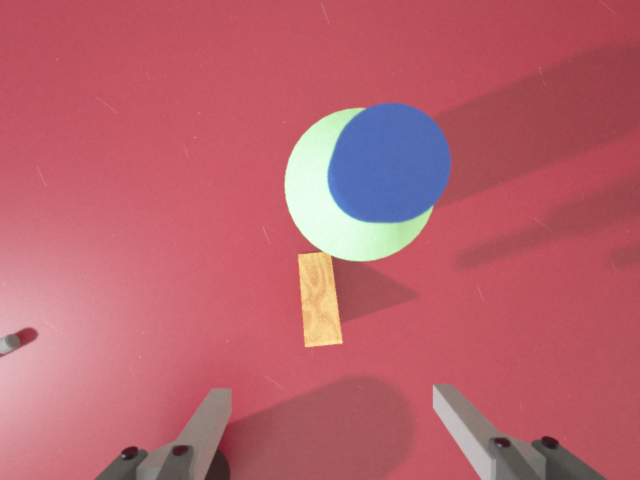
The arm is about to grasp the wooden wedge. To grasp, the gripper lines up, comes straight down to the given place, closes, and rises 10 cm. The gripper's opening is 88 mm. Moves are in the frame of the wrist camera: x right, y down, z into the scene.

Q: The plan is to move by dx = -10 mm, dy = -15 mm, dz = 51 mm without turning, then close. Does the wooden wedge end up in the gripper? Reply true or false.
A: false
